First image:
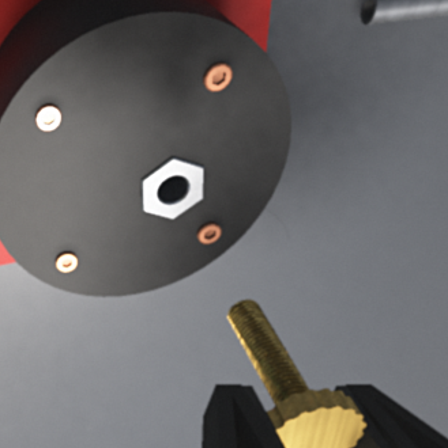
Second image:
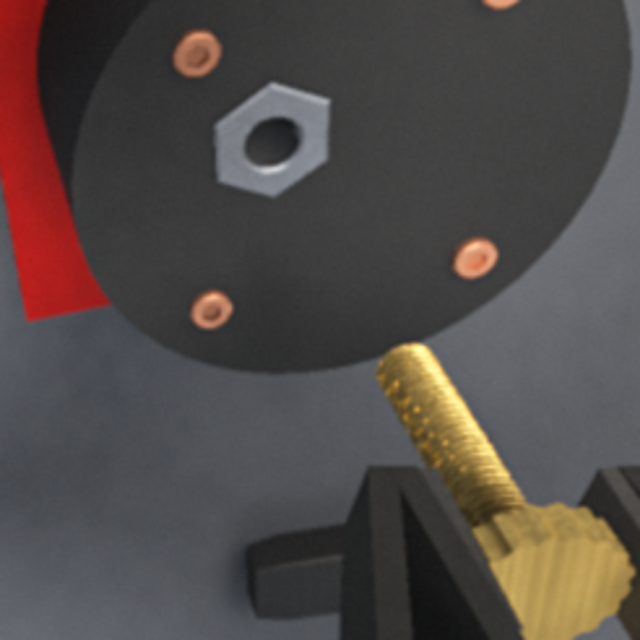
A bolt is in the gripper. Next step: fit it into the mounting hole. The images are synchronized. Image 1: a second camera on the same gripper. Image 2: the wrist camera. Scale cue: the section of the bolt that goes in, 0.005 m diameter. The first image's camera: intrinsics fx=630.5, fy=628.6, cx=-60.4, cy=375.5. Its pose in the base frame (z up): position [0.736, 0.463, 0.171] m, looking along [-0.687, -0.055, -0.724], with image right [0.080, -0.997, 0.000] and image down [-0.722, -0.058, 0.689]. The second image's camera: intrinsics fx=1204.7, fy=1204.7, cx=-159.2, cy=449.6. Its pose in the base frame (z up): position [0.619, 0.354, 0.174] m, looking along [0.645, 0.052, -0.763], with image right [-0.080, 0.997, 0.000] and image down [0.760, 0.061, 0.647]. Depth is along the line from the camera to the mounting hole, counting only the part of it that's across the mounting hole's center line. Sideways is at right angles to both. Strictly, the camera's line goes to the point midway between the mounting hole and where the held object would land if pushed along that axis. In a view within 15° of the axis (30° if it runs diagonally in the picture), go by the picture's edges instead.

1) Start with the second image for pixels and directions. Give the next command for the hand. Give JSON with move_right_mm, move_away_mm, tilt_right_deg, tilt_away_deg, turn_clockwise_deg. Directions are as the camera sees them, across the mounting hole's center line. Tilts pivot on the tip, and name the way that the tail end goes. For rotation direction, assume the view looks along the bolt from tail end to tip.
{"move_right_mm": 0.2, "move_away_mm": -0.3, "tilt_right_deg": 0, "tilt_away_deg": 0, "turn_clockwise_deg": 0}
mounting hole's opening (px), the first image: (173, 190)
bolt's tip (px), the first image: (242, 310)
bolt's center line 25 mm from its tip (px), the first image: (307, 424)
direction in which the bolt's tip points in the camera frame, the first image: [0.00, -0.69, 0.73]
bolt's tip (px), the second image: (403, 365)
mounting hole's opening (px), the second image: (273, 144)
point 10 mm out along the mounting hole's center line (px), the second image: (298, 186)
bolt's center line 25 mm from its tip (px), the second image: (527, 572)
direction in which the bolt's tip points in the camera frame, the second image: [0.00, -0.65, 0.76]
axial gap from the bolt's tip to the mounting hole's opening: 42 mm
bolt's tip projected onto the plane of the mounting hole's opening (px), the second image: (272, 147)
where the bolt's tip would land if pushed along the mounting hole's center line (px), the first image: (173, 188)
